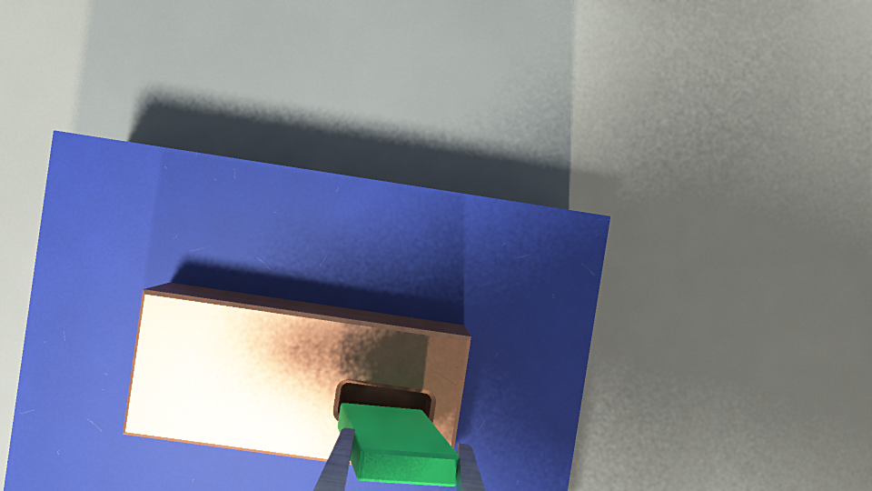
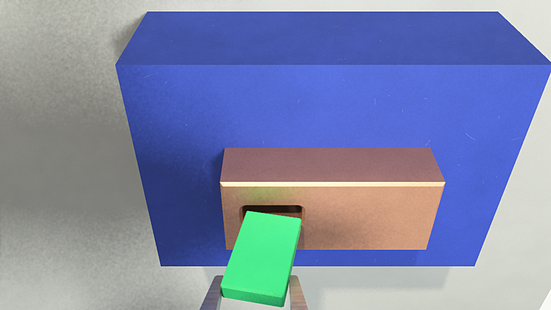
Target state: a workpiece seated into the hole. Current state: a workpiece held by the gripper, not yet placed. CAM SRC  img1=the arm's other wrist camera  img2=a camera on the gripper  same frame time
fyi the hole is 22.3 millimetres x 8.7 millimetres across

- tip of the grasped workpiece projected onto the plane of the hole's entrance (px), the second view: (273, 211)
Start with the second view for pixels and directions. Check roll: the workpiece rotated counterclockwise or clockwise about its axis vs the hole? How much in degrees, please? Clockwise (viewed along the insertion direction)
0°
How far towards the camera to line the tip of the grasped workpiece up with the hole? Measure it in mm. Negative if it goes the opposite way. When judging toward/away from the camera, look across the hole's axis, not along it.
-2.0
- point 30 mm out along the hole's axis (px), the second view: (271, 281)
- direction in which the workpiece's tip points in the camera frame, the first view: [-0.24, -0.06, 0.97]
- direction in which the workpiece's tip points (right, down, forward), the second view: [0.20, -0.59, 0.78]
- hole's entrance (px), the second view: (272, 215)
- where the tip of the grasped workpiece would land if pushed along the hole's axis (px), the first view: (380, 414)
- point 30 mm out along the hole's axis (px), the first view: (381, 443)
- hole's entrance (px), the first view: (384, 406)
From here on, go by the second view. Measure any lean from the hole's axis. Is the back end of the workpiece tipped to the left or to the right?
left
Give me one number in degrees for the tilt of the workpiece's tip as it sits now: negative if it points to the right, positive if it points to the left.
-11°
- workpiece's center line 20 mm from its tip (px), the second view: (261, 262)
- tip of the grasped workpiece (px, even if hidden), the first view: (380, 418)
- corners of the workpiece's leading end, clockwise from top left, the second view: (248, 211), (299, 218), (298, 227), (249, 220)
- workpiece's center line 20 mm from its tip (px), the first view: (396, 445)
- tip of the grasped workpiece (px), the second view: (273, 219)
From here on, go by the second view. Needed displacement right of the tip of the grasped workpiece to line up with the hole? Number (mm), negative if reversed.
-0.6
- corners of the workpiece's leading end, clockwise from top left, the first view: (343, 405), (419, 411), (416, 432), (340, 425)
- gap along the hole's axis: 4.0 mm
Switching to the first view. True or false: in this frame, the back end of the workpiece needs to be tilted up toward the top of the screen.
True
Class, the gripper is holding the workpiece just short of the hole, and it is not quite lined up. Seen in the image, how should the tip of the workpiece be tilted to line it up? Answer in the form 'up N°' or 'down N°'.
down 2°
